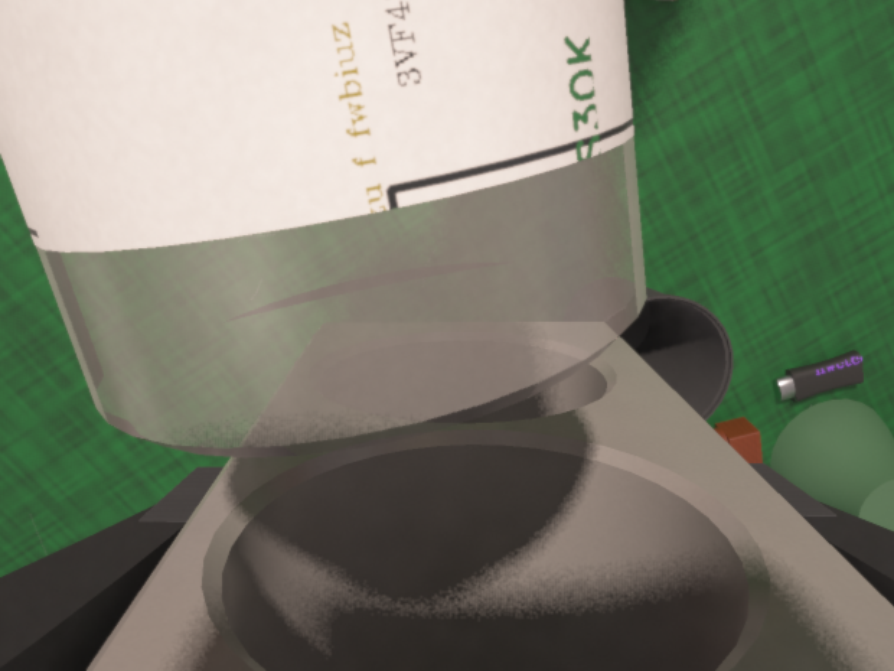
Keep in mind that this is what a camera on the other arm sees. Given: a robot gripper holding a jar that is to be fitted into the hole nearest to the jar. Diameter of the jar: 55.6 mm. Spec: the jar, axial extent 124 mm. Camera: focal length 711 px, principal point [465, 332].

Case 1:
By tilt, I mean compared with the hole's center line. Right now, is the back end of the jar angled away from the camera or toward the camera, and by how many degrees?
Toward the camera, 5.3 degrees

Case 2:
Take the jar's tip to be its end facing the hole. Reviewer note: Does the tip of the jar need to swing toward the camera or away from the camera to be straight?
The tip needs to swing 5.3° toward the camera.

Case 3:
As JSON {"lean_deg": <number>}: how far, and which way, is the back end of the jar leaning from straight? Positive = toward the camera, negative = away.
{"lean_deg": 5.3}

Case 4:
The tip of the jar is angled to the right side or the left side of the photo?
It is angled to the right side.

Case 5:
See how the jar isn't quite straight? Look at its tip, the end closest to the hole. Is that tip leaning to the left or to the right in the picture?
Right

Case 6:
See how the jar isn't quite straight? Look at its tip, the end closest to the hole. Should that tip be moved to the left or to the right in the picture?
Left

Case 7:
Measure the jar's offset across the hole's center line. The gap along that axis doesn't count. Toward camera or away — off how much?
9.5 mm toward the camera.

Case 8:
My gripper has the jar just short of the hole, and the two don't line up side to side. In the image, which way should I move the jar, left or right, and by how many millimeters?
Right, 11.9 mm

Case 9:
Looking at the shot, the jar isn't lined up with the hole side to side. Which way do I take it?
Right

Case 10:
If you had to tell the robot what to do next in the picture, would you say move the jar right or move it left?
I'd say move it right.
